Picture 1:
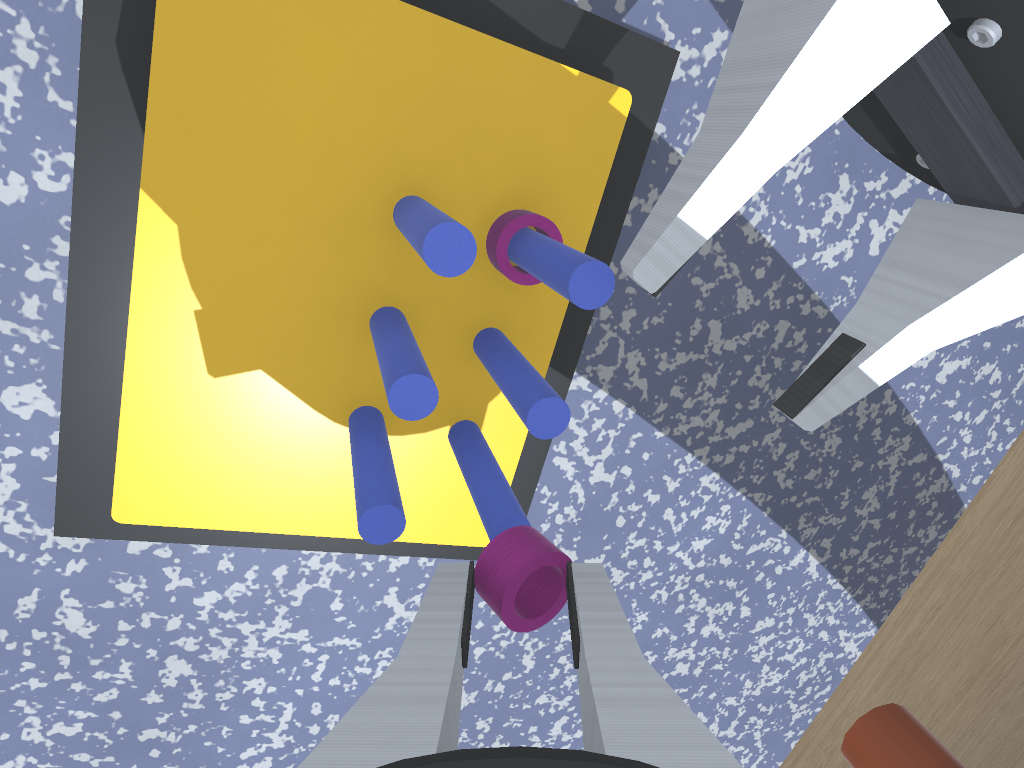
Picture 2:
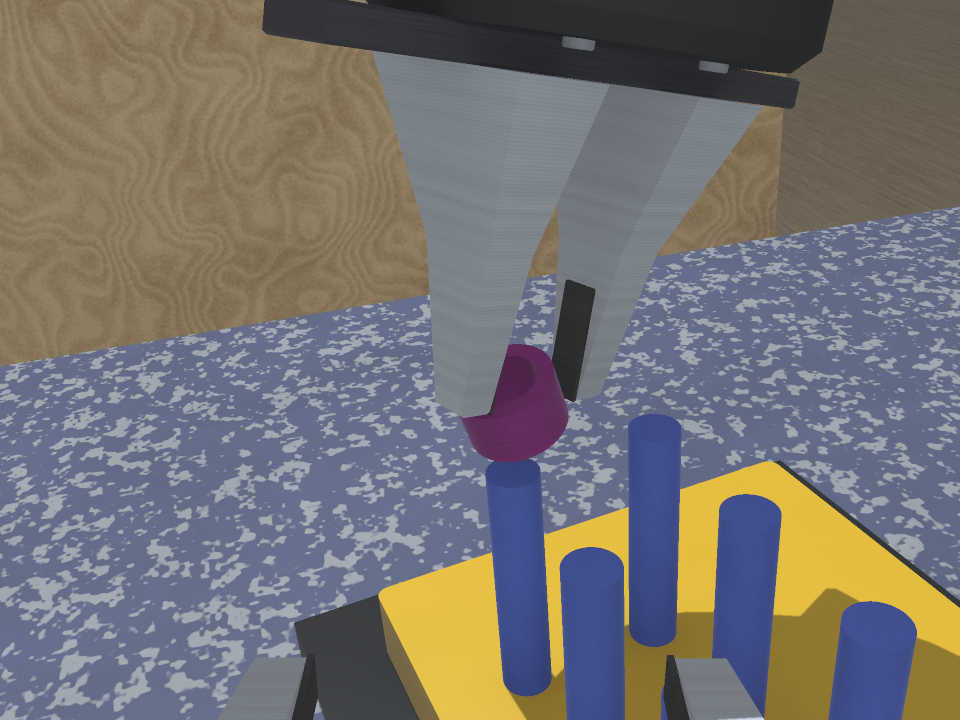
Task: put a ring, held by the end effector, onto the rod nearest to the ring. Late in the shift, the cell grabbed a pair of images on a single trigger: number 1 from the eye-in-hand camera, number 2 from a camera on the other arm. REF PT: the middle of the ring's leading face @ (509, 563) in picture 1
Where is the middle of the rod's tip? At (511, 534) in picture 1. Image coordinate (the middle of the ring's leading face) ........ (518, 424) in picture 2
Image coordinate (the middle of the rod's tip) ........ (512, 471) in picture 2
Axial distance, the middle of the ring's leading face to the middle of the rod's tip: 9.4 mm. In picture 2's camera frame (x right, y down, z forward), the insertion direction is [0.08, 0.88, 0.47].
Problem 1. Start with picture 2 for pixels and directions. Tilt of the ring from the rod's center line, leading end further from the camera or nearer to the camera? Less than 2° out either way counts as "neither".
Further
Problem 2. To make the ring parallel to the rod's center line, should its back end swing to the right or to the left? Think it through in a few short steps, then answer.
Leading end at (518, 424)
10 mm back along its center line: (505, 388)
If it were straight, that would be at (516, 380)
The difference has a component of 11.4 px to the left
At about 5.21 px/mm, that's 11.4 / 5.21 = 2.2 mm
Its back end leans asin(2.2 / 10) = 13° that way, so its leading end points to the right
So: Right
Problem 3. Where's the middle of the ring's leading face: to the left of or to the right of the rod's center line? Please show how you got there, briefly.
Leading end at (518, 424), rod at (512, 471)
Gap along the axis ≈ 9.4 mm
Pushed straight on, it lands at (521, 463)
Its miss has a component of 9.2 px to the right
Scale that way ≈ 4.98 px/mm
Offset = 9.2 / 4.98 = 1.8 mm
So: Right
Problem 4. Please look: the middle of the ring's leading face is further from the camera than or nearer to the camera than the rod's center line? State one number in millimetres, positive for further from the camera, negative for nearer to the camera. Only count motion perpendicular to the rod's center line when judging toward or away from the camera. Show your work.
Picture 2: leading end at (518, 424), rod at (512, 471)
Picture 1: leading end at (509, 563), rod at (511, 534)
Let g be the gap along the axis, d the offset away from picture 2's camera, and s the offset to the right in picture 2
s ≈ 1.8 mm
In picture 2 it looks 9.2 mm out along the axis: 0.82 g + 0.57 d = 9.2
In picture 1 it looks -3.2 mm across the axis (right is positive): -0.86 d - 0.51 s = -3.2
Solving: g = 9.4 mm, d = 2.7 mm
So: 2.7
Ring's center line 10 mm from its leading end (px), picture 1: (533, 586)
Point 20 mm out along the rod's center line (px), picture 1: (535, 587)
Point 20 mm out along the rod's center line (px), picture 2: (506, 385)
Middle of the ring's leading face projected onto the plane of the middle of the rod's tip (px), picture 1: (499, 539)
